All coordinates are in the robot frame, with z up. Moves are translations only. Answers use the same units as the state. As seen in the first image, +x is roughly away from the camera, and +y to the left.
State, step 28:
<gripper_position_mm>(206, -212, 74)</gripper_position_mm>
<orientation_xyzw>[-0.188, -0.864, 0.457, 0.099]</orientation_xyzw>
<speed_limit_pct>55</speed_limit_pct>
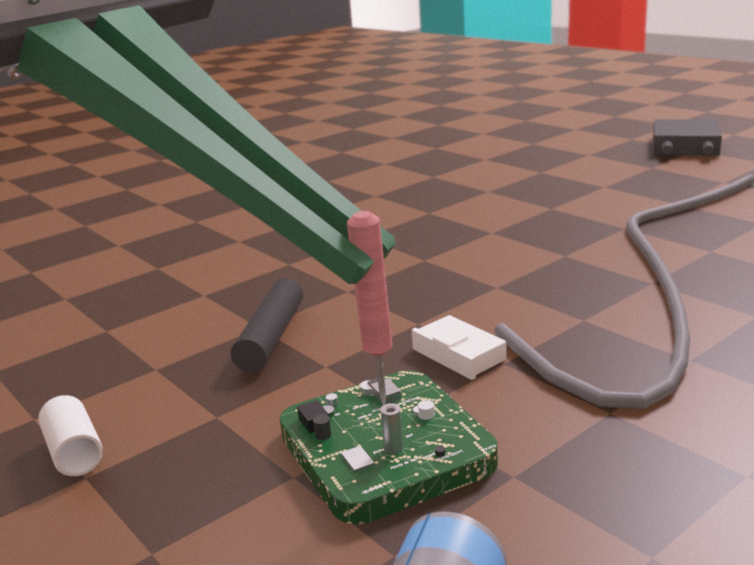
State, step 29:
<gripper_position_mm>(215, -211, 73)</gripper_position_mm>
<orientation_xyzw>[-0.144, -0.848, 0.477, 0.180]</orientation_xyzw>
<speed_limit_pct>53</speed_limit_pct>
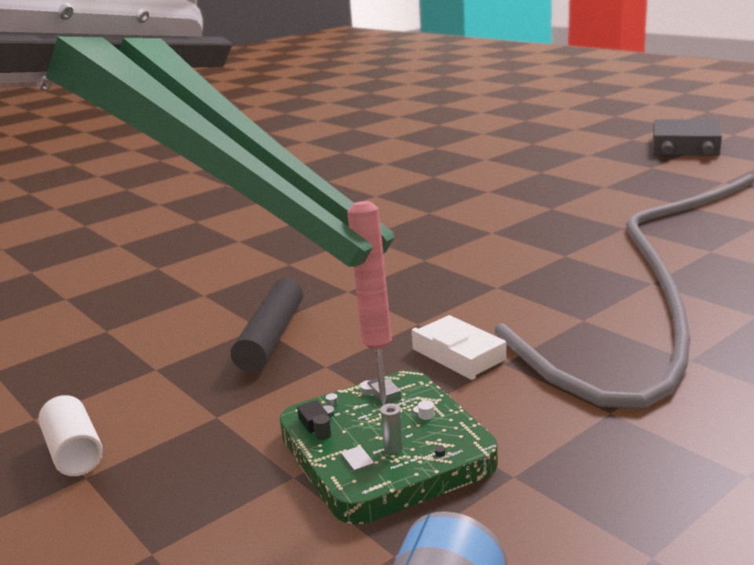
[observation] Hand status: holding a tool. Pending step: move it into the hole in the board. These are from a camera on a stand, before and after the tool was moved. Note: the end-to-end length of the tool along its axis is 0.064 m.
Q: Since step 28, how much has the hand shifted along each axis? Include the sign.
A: (9, 1, -1)
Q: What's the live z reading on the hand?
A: 73 mm
